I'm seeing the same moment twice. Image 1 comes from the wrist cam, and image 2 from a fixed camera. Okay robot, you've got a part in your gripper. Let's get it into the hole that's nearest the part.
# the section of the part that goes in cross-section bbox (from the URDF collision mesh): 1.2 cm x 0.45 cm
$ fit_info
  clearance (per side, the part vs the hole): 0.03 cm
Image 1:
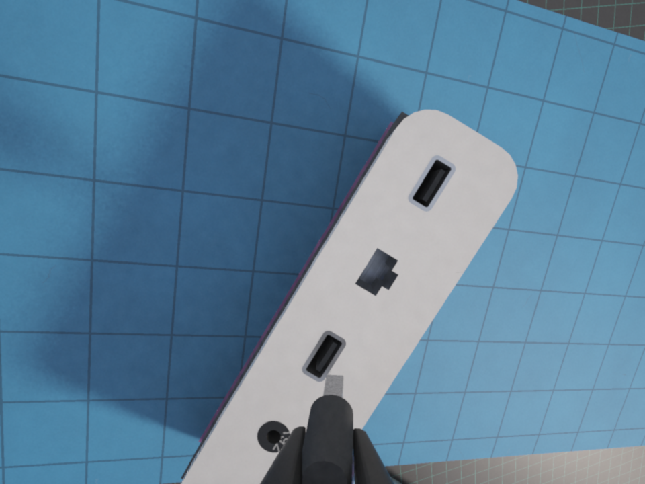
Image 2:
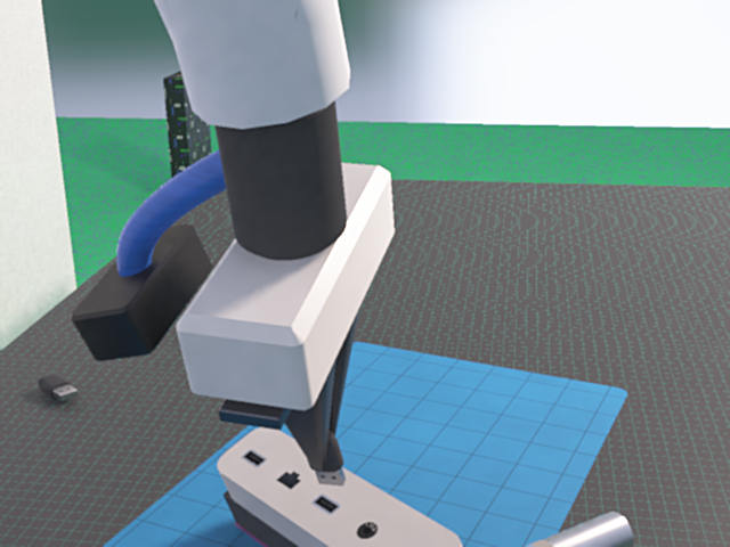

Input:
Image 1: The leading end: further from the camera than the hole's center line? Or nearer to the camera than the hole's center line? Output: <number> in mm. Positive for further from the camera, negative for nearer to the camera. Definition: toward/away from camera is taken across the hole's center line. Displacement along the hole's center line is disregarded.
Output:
5.7
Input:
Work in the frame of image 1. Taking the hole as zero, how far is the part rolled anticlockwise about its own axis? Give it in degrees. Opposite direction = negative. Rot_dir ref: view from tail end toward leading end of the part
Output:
30
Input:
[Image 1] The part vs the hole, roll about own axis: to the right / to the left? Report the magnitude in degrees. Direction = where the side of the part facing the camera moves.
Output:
Left, 30 deg
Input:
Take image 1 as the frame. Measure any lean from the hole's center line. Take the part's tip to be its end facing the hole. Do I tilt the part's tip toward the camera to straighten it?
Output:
No.
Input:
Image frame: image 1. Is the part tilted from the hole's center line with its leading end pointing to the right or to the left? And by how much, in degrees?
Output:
Right, 3 deg
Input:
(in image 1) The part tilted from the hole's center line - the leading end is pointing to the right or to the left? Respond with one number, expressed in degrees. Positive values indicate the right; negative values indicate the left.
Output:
3
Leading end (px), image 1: [334, 396]
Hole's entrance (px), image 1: [323, 356]
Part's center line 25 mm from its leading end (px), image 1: [327, 467]
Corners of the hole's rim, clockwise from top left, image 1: [327, 333], [342, 342], [320, 378], [305, 370]
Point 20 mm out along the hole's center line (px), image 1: [321, 389]
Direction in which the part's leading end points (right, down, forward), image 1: [0.09, -0.18, 0.98]
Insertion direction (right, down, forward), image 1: [0.03, -0.09, 1.00]
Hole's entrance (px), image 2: [326, 504]
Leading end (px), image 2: [332, 481]
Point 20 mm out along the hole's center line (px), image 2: [313, 473]
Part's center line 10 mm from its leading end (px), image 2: [327, 467]
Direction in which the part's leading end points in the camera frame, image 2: [0.19, 0.78, 0.60]
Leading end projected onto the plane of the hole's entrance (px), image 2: [339, 499]
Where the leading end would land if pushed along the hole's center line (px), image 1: [334, 376]
